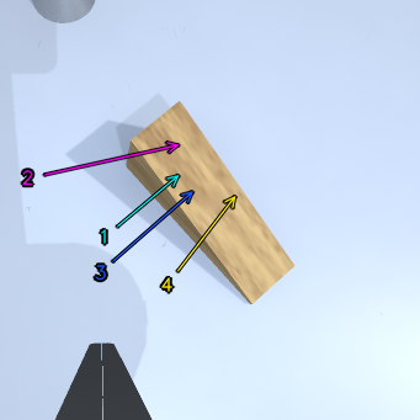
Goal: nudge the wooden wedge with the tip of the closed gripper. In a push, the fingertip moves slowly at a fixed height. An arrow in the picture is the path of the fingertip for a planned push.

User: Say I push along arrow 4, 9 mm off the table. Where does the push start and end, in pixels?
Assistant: From (177, 271) to (234, 197)

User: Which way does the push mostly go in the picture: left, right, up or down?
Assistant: up

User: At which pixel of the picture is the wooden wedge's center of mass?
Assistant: (194, 190)

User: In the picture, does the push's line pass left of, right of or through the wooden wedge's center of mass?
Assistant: Right of it

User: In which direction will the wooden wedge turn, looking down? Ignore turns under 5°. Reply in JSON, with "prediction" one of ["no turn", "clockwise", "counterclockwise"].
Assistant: {"prediction": "counterclockwise"}
